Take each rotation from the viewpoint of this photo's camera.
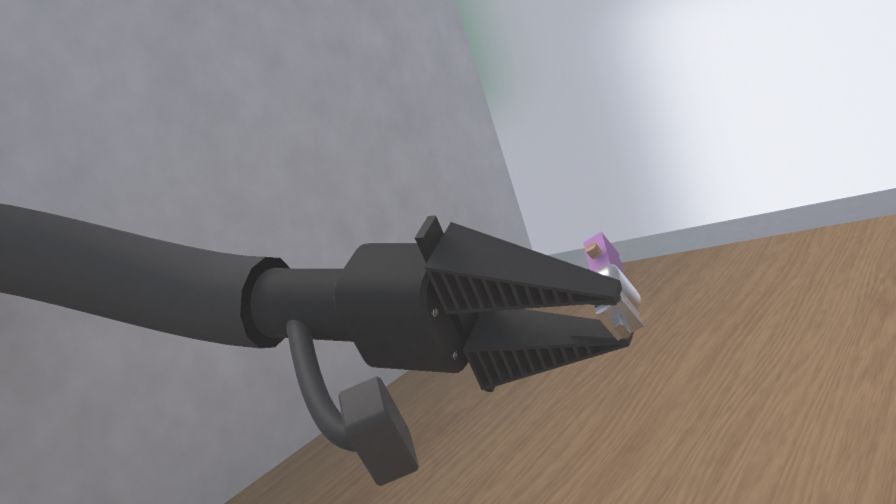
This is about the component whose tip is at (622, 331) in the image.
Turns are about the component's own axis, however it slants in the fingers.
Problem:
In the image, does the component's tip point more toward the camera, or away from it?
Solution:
toward

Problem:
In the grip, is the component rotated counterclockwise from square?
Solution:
yes

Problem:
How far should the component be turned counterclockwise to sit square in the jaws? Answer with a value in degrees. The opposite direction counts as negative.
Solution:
-18
